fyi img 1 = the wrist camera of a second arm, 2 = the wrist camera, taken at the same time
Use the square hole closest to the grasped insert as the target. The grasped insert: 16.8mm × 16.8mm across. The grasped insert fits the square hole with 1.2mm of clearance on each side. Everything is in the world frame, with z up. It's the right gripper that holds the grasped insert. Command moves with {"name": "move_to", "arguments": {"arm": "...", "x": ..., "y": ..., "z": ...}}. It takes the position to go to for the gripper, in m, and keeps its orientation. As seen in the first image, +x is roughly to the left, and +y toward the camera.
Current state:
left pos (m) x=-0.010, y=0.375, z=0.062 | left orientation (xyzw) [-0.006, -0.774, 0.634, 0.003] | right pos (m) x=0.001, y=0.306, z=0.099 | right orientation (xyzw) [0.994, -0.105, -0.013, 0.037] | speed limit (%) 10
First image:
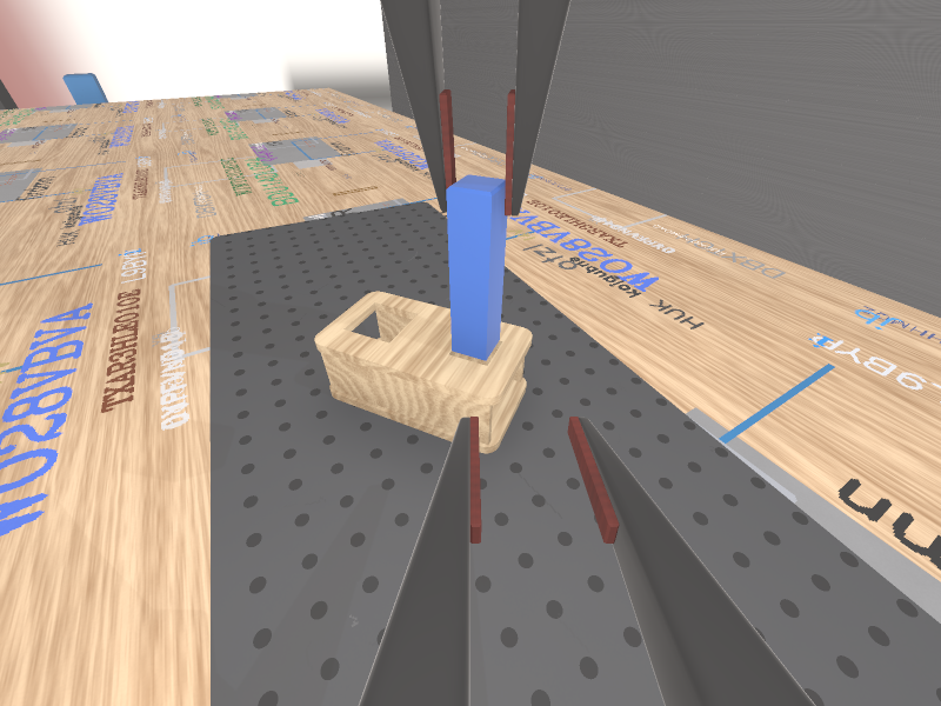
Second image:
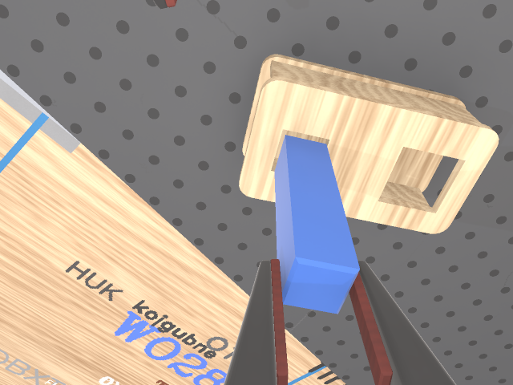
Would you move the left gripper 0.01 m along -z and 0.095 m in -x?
{"name": "move_to", "arguments": {"arm": "left", "x": -0.105, "y": 0.375, "z": 0.052}}
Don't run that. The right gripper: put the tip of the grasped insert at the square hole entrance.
{"name": "move_to", "arguments": {"arm": "right", "x": 0.001, "y": 0.306, "z": 0.099}}
